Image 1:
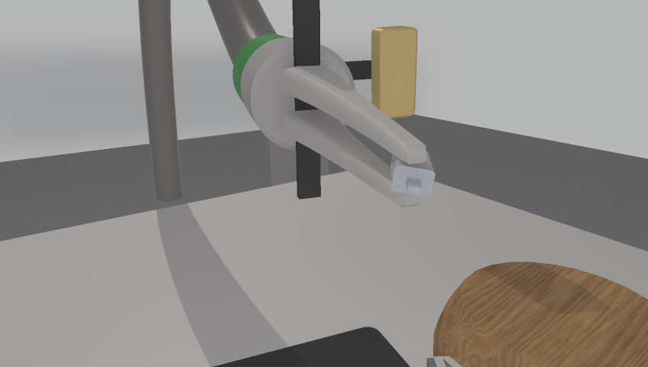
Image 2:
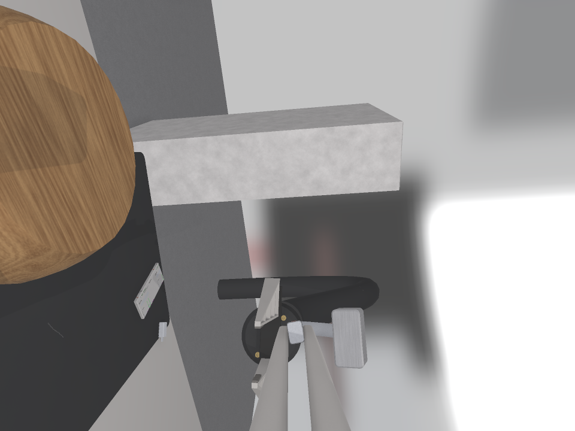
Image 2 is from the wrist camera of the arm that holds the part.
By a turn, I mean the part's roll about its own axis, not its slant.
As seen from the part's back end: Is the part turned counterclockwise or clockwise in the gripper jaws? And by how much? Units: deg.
7.4° counterclockwise
